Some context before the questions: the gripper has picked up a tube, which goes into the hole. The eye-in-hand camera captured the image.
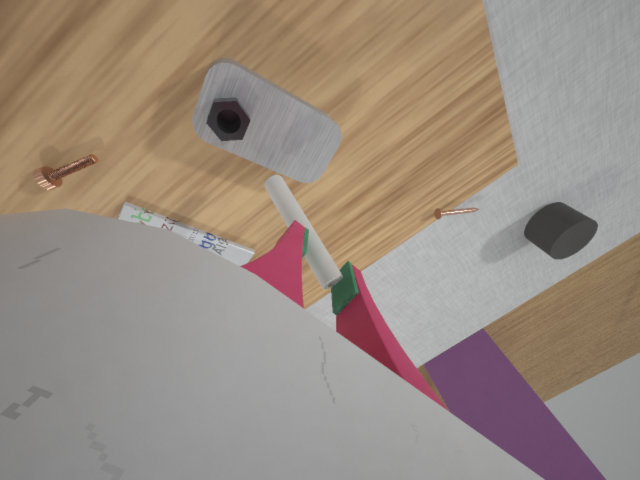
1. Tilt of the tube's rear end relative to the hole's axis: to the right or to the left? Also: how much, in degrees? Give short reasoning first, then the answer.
Tip at (273, 182)
50 mm back along its center line: (317, 255)
If it were straight, that would be at (287, 235)
The difference has a component of 29.5 px to the right
At about 2.23 px/mm, that's 29.5 / 2.23 = 13.2 mm
Its rear end leans asin(13.2 / 50) = 15° that way, so its tip points to the left
So: Right, 15 degrees
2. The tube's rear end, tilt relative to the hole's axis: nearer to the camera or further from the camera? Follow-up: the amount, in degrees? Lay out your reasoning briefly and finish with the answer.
Tip at (273, 182)
50 mm back along its center line: (317, 255)
If it were straight, that would be at (287, 235)
The difference has a component of 33.7 px further from the camera
At about 1.75 px/mm, that's 33.7 / 1.75 = 19.3 mm
Its rear end leans asin(19.3 / 50) = 23° that way, so its tip points nearer to the camera
So: Further, 23 degrees
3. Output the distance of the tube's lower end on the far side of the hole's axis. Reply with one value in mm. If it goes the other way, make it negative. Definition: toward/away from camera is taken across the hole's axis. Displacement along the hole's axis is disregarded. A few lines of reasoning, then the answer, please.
Tip at (273, 182), hole at (228, 121)
Gap along the axis ≈ 7.6 mm
Pushed straight in, it lands at (271, 176)
Its miss has a component of 59.3 px further from the camera
Scale that way ≈ 1.87 px/mm
Offset = 59.3 / 1.87 = 31.7 mm
So: +31.7
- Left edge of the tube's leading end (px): (264, 185)
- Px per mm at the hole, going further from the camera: 2.2
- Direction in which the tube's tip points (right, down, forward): [-0.48, -0.78, 0.40]
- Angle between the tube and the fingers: 50 degrees
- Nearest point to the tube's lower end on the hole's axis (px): (228, 126)
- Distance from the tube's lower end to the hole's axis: 36.1 mm
